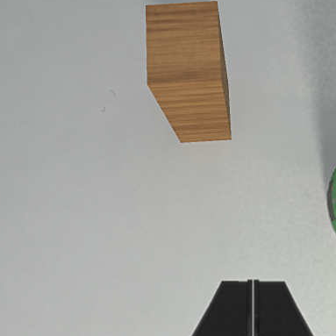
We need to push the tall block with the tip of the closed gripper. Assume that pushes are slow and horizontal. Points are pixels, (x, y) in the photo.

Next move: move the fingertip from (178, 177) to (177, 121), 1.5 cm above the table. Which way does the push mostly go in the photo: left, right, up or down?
up

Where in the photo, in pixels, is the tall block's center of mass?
(195, 84)

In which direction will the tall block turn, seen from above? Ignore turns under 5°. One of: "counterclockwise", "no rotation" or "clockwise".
clockwise
